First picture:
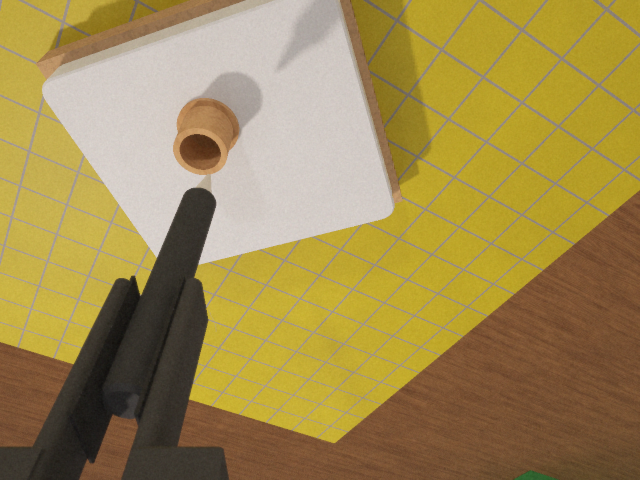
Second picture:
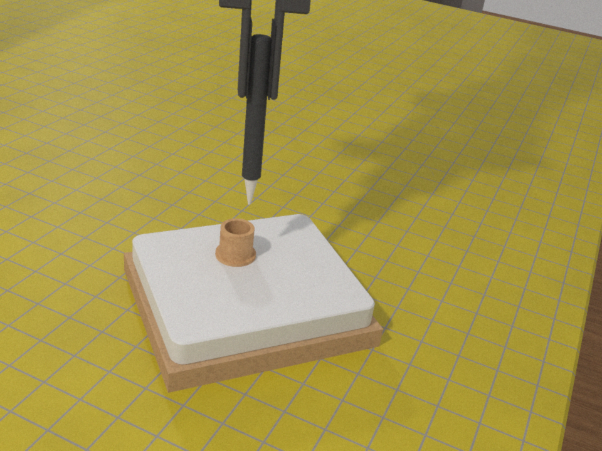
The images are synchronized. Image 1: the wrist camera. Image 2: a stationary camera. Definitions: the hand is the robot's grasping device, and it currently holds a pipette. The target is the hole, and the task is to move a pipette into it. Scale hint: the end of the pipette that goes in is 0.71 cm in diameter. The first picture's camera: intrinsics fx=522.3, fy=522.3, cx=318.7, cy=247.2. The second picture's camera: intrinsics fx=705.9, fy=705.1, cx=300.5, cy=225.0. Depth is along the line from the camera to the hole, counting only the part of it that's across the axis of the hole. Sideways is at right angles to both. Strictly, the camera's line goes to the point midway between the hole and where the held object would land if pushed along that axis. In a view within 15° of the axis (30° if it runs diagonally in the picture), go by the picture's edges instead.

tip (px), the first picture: (208, 176)
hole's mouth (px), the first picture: (200, 152)
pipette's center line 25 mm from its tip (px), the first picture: (193, 218)
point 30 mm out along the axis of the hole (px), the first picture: (183, 205)
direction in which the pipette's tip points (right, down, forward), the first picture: [0.00, -0.58, 0.81]
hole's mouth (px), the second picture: (237, 227)
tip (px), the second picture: (249, 204)
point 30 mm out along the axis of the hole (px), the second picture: (241, 178)
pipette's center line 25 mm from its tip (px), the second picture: (252, 159)
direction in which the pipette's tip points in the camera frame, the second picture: [-0.10, 0.89, 0.45]
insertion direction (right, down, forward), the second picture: [-0.11, 0.84, 0.53]
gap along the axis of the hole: 1.48 cm
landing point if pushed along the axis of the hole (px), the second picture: (247, 227)
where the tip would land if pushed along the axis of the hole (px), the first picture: (215, 151)
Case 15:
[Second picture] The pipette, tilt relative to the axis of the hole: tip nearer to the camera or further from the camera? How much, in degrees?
5 degrees nearer
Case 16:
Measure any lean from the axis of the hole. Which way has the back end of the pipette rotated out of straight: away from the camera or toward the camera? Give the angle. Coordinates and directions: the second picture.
Away from the camera, 5°
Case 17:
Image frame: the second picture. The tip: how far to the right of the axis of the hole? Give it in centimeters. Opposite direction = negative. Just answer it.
0.52
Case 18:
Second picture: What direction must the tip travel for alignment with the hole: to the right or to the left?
left
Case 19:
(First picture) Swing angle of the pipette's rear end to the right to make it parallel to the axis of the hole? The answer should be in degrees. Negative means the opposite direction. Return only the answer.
2
